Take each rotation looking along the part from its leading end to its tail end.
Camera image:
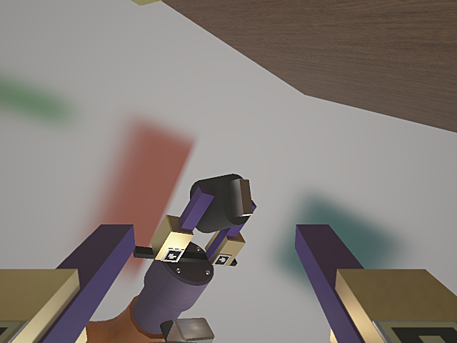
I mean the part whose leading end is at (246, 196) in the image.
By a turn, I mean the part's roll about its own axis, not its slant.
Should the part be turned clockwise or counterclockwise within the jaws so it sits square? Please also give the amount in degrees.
clockwise, 13°
